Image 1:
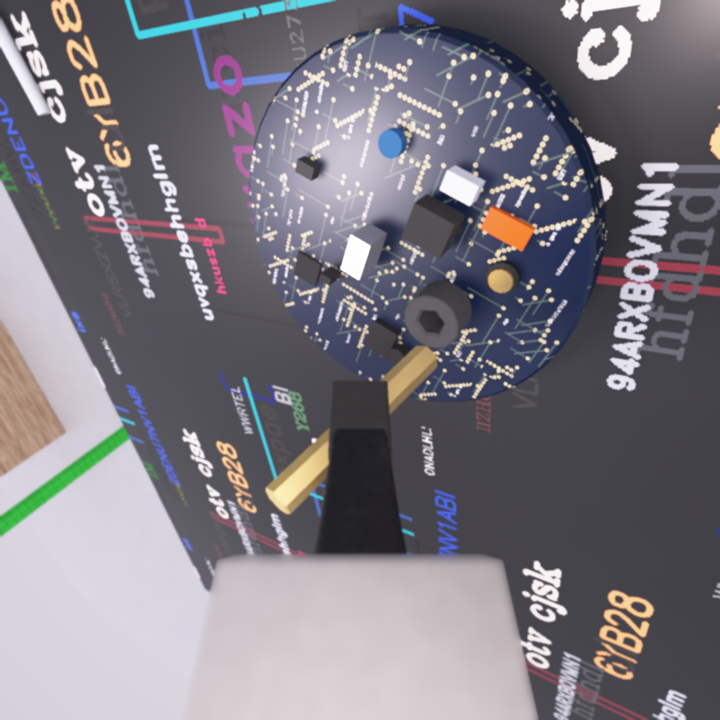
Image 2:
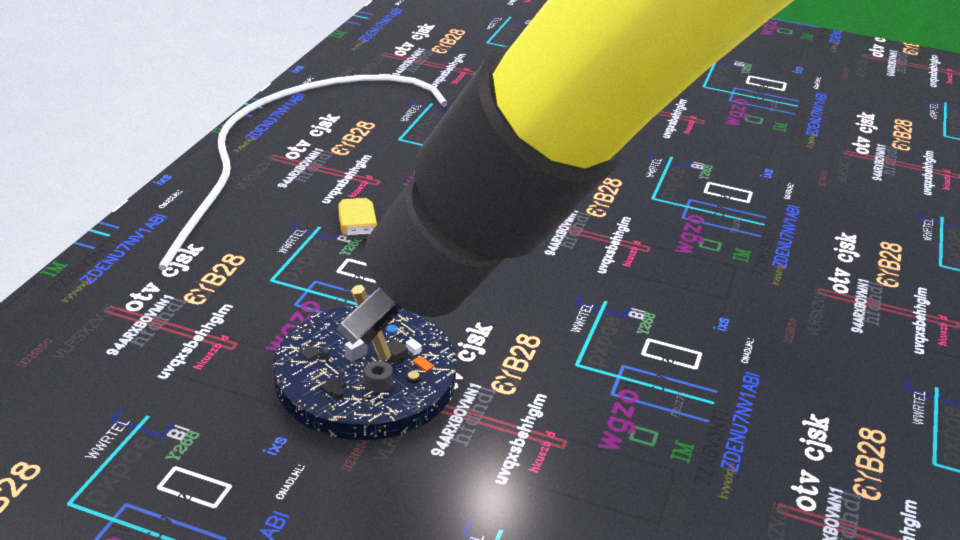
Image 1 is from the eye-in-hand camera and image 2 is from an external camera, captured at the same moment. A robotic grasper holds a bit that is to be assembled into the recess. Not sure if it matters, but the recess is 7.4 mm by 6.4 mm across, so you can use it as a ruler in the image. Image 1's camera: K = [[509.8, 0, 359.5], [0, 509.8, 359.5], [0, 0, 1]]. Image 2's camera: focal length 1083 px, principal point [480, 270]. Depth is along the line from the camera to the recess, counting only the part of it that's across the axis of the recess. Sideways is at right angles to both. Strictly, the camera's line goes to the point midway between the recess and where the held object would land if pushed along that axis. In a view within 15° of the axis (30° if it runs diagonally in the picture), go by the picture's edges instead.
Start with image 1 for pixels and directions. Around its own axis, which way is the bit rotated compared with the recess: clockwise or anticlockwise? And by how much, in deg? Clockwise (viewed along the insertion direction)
anticlockwise, 15°
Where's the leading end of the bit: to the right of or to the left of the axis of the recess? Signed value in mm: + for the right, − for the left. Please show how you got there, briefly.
Tip at [427, 355], recess at [430, 323]
Gap along the axis ≈ 11.6 mm
Pushed straight in, it lands at [447, 331]
Its miss has a component of 18.5 px to the right
Scale that way ≈ 3.98 px/mm
Offset = 18.5 / 3.98 = 4.6 mm
So: 4.6
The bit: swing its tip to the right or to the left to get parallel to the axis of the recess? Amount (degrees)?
left, 5°
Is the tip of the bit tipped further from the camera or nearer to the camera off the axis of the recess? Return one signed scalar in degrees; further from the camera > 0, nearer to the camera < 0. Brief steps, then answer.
If it were straight, the bit would be seen about 42° from end-on
It's seen about 58° from end-on
Its tail end leans 58 - 42 = 16° further from the camera, so its tip points nearer to the camera
So: -16
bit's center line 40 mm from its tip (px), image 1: [306, 473]
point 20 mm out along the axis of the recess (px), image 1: [393, 364]
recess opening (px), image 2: [378, 369]
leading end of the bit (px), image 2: [385, 356]
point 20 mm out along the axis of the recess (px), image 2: [378, 340]
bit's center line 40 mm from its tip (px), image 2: [362, 300]
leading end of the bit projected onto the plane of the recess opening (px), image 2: [385, 373]
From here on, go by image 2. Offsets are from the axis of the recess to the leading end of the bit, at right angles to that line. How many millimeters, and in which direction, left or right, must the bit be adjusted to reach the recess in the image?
3.6 mm, left
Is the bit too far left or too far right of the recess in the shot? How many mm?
Right, 3.6 mm
